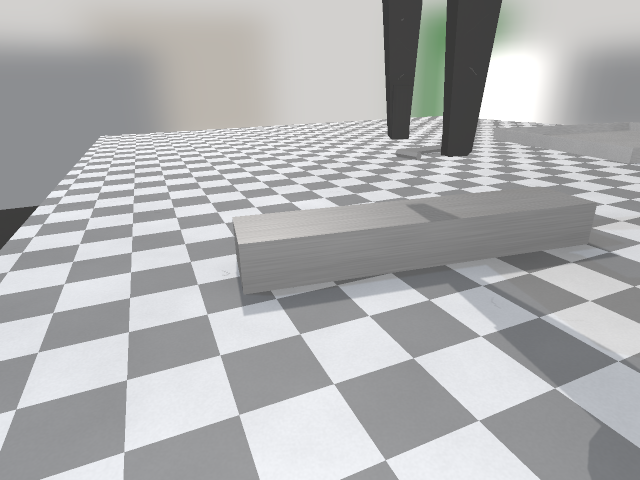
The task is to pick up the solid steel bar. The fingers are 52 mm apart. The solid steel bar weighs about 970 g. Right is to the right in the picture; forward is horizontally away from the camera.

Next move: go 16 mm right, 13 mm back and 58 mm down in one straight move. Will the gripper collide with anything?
Yes.
